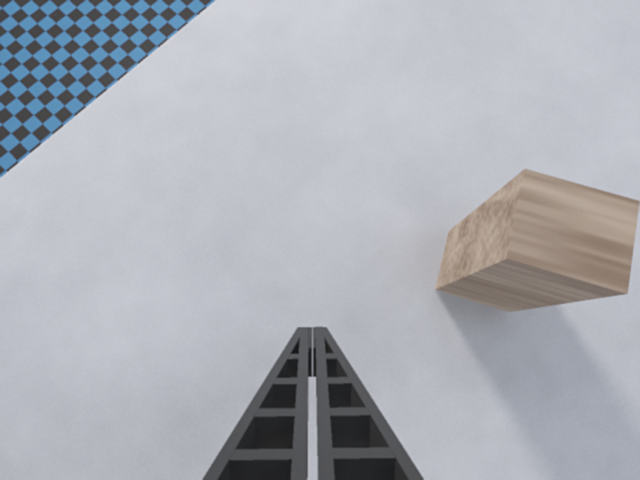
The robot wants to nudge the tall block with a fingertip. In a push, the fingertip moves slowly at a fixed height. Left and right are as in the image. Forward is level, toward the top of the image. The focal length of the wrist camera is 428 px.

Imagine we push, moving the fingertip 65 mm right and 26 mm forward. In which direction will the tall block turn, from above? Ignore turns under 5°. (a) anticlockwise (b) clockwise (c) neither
c
